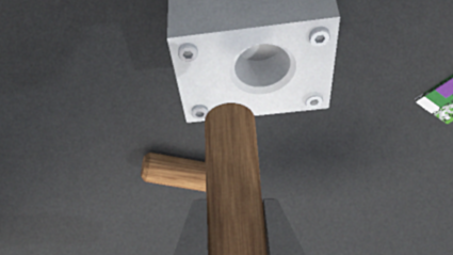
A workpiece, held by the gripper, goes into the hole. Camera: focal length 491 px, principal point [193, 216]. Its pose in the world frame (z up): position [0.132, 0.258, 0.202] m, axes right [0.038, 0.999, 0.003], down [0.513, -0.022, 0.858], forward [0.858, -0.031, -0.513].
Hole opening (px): [262, 70]
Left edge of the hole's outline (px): [234, 73]
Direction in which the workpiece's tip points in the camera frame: [0.00, -0.86, 0.52]
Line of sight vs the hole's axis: 43°
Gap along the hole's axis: 23.9 mm
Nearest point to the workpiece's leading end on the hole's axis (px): [268, 126]

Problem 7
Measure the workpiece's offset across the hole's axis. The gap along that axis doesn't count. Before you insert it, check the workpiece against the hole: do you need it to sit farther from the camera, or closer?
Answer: Farther

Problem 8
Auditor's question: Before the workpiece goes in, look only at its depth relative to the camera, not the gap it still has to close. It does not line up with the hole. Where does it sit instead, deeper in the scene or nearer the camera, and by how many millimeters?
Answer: Nearer the camera, 6.8 mm

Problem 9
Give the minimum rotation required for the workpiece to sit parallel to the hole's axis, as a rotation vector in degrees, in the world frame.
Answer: [0, 0, 0]

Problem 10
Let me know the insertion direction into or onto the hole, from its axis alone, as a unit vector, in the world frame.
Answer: [0.00, 0.00, -1.00]

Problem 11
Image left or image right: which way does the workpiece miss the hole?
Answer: Image left

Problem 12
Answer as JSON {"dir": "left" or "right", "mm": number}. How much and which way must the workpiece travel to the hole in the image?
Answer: {"dir": "right", "mm": 11.2}

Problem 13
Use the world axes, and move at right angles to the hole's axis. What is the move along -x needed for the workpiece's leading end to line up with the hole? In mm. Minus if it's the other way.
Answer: -5.5

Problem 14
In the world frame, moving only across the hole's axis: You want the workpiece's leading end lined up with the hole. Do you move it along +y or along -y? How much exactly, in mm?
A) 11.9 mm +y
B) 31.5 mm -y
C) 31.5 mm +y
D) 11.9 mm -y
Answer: A
